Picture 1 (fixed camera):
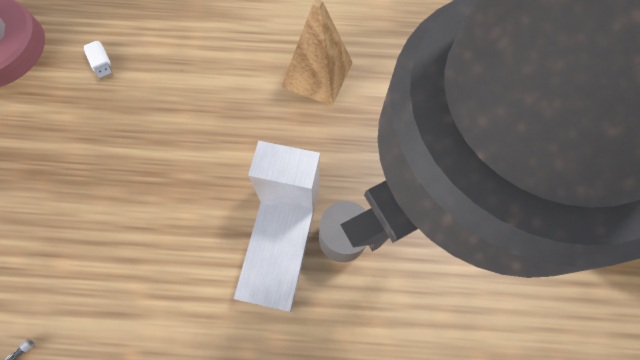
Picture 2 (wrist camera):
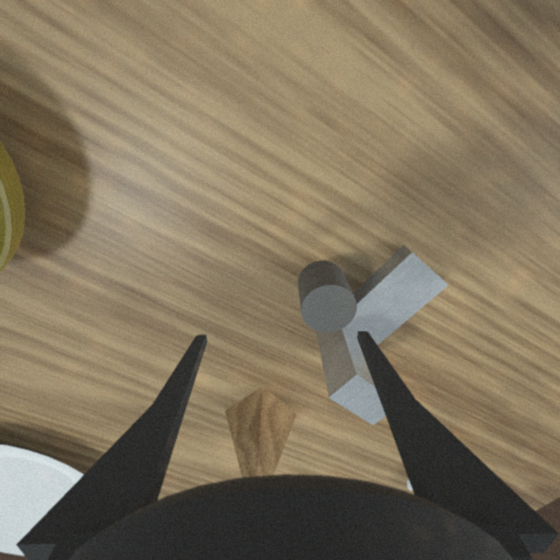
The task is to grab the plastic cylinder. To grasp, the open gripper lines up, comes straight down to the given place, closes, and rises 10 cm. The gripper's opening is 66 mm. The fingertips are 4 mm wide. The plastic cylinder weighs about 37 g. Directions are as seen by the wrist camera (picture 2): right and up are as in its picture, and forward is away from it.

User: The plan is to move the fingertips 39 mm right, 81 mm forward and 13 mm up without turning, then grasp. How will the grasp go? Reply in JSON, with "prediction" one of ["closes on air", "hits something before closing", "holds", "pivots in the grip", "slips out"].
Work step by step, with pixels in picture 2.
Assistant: Open fingertips: [289, 297] and [382, 295]
Their height above the table: 23 mm
Way in: clear.
The fingers overlap it by 17 mm from their tips.
Width at the pads: 36 mm
Once gripped, the pads press on it head-on.
Weight: about 37 g
Center of mass: [324, 294], 0 mm horizontally from the middle of where it's gripped
The pads can hold that.
Answer: {"prediction": "holds"}
